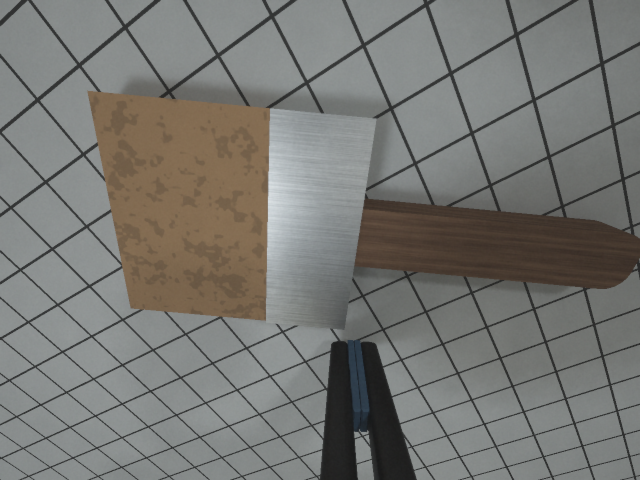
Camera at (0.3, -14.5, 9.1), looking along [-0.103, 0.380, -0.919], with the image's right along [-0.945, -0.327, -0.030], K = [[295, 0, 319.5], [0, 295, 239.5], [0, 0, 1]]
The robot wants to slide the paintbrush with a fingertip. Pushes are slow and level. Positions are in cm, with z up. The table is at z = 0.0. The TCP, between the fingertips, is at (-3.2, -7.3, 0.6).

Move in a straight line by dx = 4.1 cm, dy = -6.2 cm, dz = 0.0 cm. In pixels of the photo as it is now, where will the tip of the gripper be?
(296, 145)

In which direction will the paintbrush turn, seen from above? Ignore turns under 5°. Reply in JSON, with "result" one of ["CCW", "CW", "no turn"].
{"result": "no turn"}
